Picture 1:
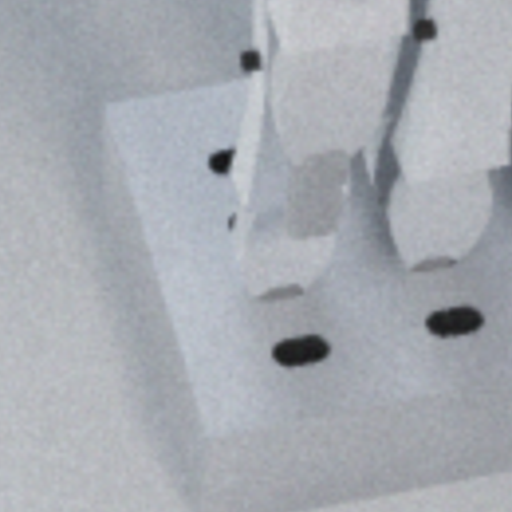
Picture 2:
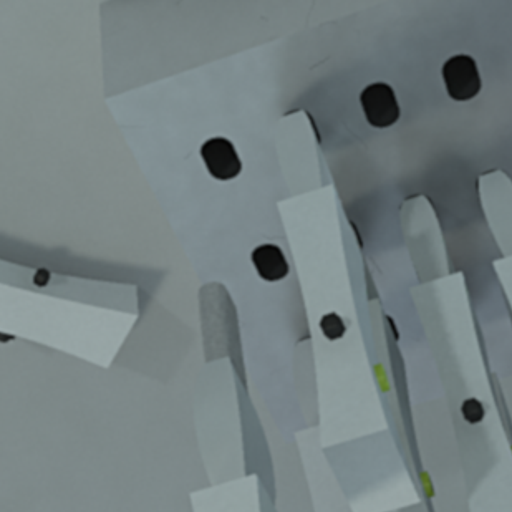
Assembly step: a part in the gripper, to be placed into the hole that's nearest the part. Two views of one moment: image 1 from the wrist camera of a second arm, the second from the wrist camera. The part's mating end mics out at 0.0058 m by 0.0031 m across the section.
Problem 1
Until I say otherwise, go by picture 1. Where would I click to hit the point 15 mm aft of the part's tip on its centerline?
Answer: [324, 120]
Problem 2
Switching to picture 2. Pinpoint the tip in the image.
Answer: [216, 300]
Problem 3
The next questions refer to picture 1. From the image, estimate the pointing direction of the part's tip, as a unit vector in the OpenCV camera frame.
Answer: [0.01, 0.47, 0.88]
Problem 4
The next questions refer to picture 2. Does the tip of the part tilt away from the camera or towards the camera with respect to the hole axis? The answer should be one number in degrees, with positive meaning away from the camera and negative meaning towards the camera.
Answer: 0
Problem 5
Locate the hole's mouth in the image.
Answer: [221, 158]
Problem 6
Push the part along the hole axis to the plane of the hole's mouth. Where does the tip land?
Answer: [198, 156]
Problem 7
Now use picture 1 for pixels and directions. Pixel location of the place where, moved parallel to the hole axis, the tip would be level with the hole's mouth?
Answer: [294, 369]
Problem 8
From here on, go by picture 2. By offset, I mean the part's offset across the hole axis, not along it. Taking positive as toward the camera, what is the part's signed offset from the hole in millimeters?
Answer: +0.8 mm
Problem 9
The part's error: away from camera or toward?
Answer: Toward the camera.
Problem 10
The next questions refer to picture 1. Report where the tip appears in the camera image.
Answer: [311, 226]
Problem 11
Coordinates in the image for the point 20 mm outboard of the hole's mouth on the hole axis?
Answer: [316, 230]
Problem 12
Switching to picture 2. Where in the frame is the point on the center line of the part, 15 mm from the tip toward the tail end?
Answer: [230, 411]
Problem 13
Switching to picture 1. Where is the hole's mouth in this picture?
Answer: [300, 351]
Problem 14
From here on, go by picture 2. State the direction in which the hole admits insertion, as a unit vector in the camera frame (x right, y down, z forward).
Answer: [-0.11, -0.69, 0.72]
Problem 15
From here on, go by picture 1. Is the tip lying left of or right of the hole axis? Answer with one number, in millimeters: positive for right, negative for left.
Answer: -0.5
